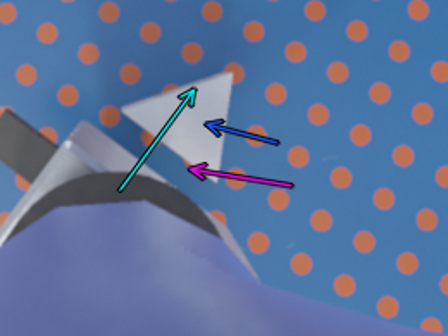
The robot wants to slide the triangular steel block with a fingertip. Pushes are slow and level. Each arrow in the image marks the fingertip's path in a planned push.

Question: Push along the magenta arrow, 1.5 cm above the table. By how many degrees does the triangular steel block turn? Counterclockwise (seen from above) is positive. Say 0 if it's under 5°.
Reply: -34
